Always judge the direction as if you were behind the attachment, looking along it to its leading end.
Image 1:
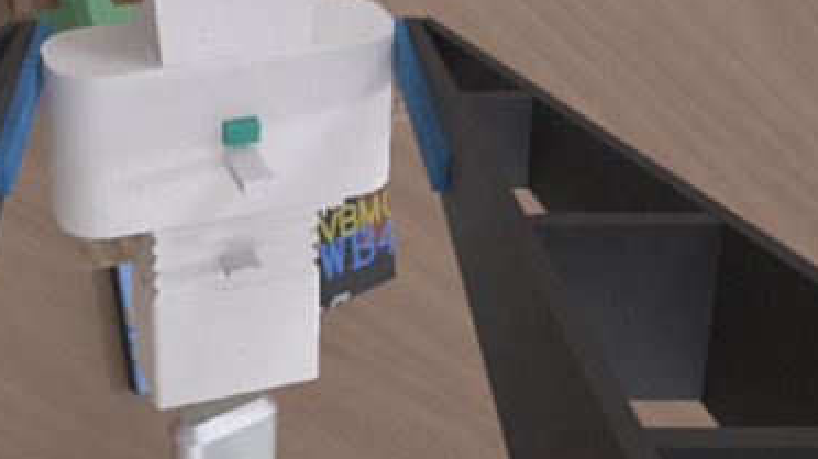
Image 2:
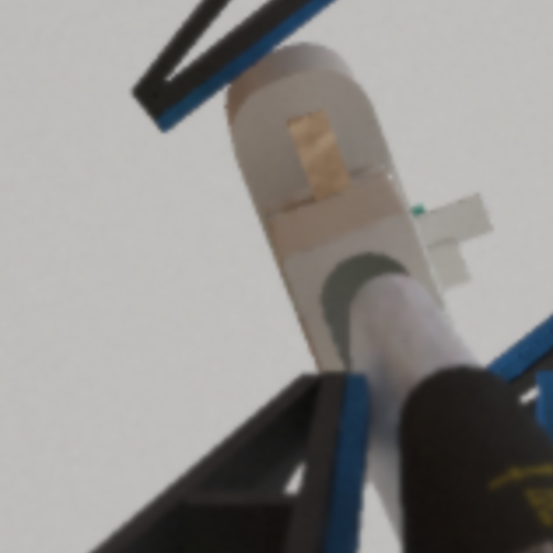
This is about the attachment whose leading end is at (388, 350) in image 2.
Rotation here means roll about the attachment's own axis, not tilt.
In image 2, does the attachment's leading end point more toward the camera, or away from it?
Toward
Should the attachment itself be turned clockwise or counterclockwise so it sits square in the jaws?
Clockwise
